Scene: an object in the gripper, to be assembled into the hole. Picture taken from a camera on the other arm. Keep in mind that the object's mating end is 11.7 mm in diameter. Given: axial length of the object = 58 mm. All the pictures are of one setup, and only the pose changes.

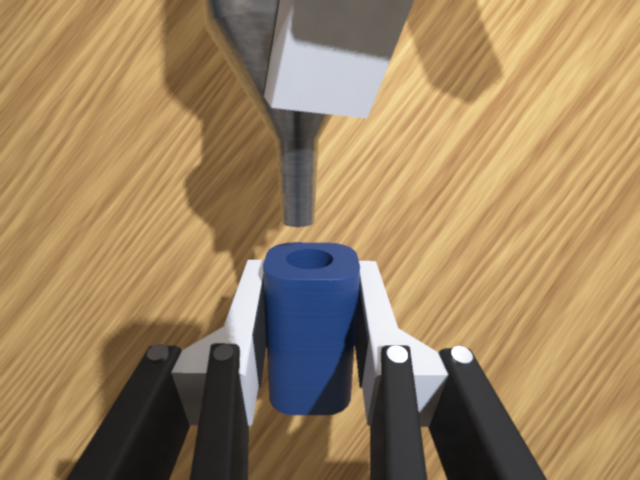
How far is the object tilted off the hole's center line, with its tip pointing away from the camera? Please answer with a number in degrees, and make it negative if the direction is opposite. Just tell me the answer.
-2.1
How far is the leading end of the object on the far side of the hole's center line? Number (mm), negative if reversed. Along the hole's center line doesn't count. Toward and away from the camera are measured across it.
-1.6
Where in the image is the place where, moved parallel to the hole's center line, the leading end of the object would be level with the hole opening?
(298, 260)
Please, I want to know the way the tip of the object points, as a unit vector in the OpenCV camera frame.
[0.00, 0.93, 0.36]

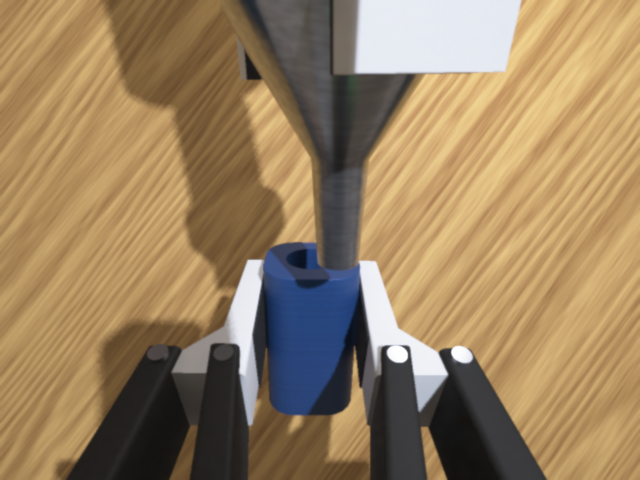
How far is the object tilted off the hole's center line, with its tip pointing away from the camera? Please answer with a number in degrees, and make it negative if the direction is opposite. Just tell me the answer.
+0.5
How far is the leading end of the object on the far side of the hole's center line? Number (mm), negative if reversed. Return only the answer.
-25.7
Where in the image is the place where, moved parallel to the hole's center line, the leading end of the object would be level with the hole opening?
(335, 305)
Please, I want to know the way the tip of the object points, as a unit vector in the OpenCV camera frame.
[0.00, 0.92, 0.40]
